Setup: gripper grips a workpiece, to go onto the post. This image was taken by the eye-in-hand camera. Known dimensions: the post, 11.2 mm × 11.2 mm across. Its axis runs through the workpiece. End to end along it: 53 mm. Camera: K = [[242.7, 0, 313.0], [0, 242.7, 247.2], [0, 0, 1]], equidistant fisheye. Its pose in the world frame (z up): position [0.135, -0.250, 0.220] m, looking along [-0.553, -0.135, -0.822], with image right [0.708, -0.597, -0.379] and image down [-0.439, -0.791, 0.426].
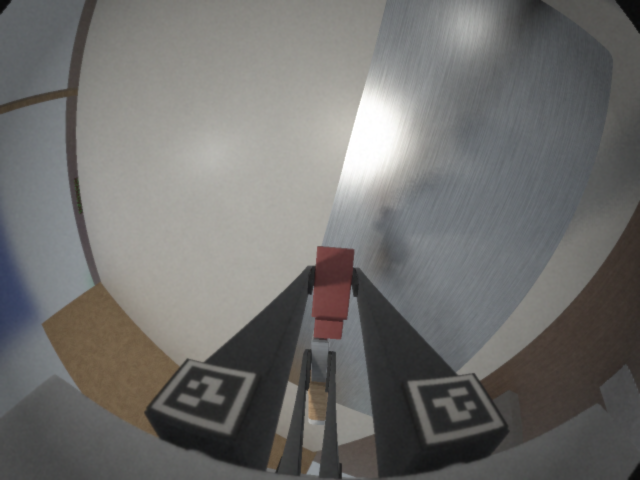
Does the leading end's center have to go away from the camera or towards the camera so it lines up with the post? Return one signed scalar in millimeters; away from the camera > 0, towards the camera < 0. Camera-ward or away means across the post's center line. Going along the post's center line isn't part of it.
3.8

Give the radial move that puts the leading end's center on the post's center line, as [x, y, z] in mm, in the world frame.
[-4.1, 3.1, -2.3]

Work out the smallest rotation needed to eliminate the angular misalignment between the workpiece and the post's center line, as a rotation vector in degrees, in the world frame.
[15, -12, -3]

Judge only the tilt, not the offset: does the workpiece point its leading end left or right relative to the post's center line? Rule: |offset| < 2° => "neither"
left

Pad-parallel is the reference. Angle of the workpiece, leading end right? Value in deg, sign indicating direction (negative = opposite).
-2

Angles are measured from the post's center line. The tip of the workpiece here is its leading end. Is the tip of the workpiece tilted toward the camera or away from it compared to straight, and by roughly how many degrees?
Toward the camera, 19°

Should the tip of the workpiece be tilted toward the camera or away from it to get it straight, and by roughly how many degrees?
Away from the camera, 19°
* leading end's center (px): (327, 333)
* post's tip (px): (321, 335)
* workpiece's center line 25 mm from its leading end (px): (331, 294)
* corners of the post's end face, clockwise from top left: (314, 329), (329, 330), (328, 340), (312, 339)
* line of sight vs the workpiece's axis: 66°
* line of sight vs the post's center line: 46°
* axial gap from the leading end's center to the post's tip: 5.6 mm
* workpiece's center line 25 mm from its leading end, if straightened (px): (329, 300)
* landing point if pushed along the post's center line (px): (327, 339)
